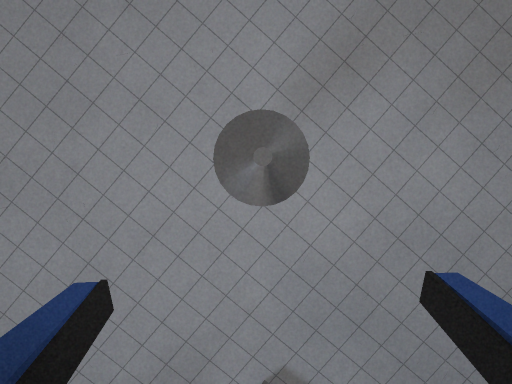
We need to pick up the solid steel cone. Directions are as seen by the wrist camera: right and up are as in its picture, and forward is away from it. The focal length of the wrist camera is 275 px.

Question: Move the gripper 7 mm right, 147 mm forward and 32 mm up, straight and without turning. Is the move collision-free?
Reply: No

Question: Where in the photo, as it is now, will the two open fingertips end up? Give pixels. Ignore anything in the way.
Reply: [212, 190] and [323, 188]
